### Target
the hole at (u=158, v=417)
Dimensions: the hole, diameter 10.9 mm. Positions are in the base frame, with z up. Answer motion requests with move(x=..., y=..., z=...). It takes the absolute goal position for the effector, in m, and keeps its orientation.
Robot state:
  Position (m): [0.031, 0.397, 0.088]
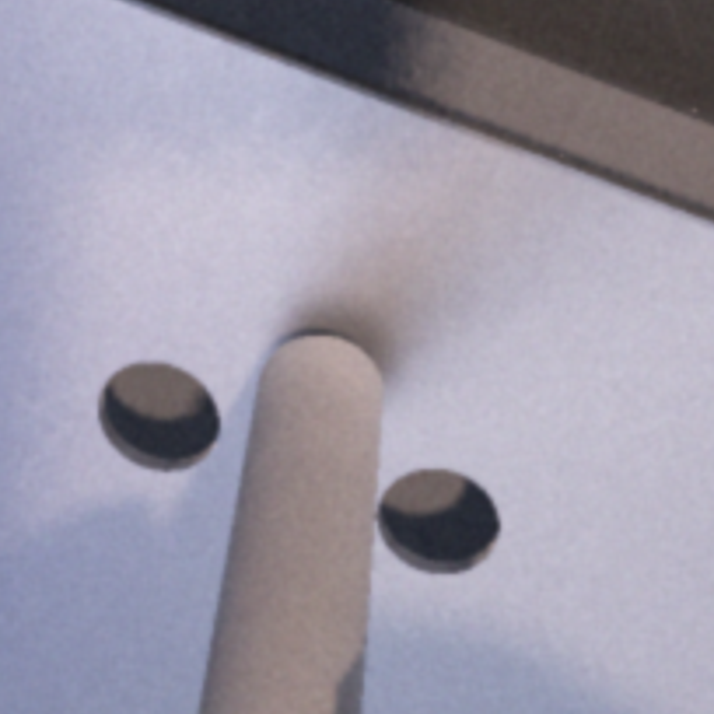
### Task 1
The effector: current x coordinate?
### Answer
0.031 m
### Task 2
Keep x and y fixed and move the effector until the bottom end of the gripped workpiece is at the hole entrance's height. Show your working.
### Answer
Now at [0.031, 0.397, 0.088]
Move by [0.000, 0.000, -0.003]
x: 0.031 + 0.000 = 0.031
y: 0.397 + 0.000 = 0.397
z: 0.088 - 0.003 = 0.085
Final answer: move(x=0.031, y=0.397, z=0.085)
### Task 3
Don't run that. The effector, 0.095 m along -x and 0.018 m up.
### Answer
move(x=-0.064, y=0.397, z=0.106)
